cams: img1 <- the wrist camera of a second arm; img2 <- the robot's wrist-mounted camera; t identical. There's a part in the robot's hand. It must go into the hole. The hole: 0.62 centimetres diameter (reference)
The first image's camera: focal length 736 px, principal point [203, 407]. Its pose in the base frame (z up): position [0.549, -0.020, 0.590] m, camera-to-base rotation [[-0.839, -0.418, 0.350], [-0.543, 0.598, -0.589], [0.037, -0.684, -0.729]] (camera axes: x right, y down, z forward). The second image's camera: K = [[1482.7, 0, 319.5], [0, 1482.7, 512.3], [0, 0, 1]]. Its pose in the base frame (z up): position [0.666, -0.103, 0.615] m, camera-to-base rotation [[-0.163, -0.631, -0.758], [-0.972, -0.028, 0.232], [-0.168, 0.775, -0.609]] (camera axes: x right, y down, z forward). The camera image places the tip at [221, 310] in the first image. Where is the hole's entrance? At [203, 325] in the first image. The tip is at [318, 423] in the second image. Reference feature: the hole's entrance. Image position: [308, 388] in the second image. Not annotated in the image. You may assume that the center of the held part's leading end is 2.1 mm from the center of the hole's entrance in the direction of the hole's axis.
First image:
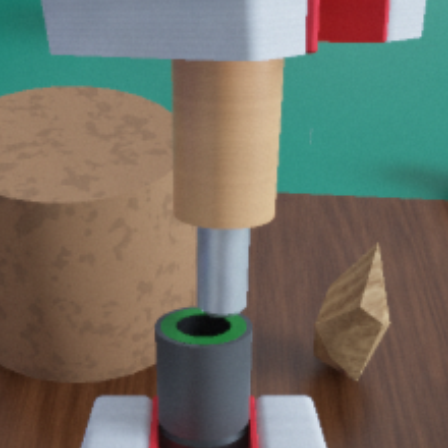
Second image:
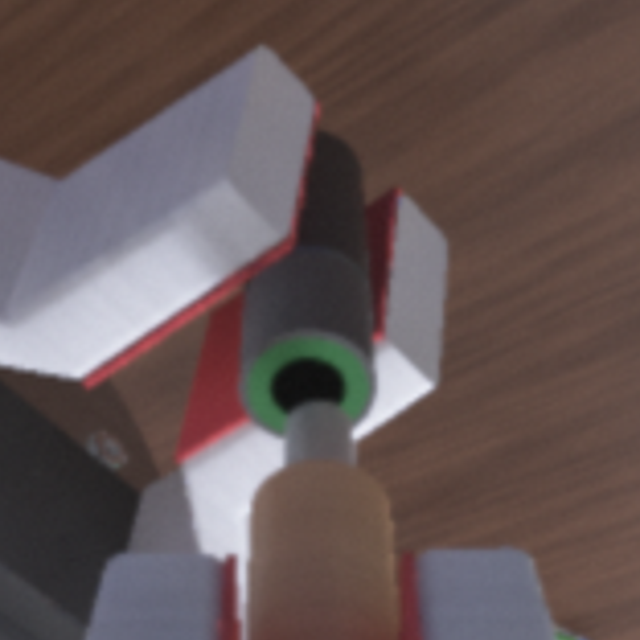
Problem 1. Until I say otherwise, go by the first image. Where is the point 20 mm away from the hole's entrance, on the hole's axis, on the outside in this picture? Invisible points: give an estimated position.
[203, 141]
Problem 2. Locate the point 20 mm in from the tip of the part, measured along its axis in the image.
[226, 120]
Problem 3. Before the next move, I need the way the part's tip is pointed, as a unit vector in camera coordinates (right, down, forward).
[-0.01, 0.85, 0.53]
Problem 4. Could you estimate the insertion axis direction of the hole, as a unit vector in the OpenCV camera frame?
[0.00, 0.85, 0.52]
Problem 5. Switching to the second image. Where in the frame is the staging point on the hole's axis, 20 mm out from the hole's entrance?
[308, 554]
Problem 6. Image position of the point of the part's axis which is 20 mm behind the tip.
[320, 598]
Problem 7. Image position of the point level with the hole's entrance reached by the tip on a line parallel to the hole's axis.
[318, 407]
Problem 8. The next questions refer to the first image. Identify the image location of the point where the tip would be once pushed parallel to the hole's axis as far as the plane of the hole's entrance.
[221, 327]
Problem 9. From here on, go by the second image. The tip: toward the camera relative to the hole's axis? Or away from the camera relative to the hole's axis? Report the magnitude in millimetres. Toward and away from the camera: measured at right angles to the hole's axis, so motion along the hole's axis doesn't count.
Away, 1.9 mm
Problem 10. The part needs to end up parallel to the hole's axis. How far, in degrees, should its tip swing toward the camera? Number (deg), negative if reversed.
-1
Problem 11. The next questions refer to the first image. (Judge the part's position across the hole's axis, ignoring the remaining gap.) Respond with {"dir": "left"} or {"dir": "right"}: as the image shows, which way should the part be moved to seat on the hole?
{"dir": "left"}
